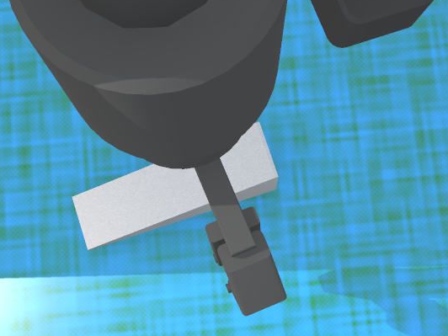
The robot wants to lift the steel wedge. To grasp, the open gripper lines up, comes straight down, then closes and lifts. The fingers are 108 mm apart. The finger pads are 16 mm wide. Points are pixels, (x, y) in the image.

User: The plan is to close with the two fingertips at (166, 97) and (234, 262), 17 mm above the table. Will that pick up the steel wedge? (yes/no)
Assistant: yes
